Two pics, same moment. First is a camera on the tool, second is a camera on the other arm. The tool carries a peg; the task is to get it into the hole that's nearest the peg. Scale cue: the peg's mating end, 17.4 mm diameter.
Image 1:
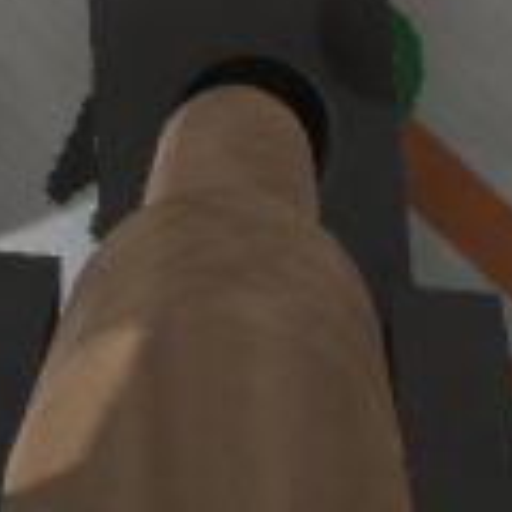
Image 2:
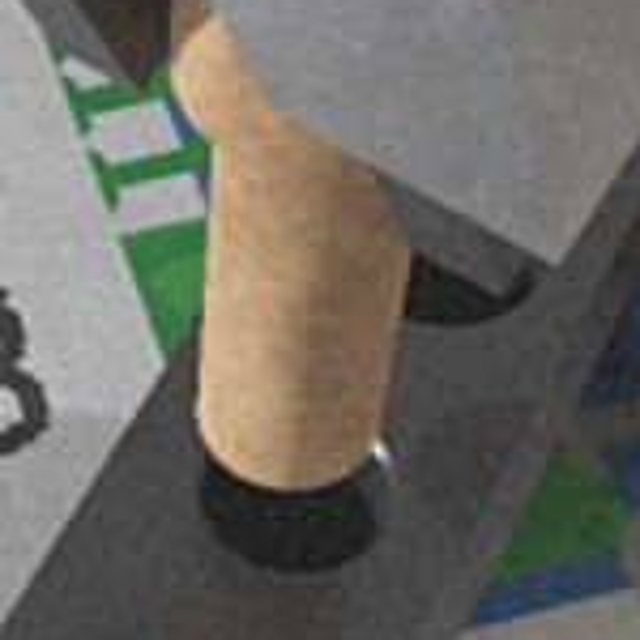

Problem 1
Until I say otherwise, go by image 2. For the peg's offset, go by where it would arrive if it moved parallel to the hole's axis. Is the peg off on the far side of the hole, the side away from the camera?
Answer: Yes
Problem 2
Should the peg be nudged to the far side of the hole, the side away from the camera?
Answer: No
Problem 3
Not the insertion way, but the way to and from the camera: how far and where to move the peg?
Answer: 1 mm closer to the camera
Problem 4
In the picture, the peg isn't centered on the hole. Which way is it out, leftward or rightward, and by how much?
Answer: Leftward, 2 mm
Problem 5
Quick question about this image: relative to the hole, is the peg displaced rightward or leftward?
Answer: It's displaced leftward.
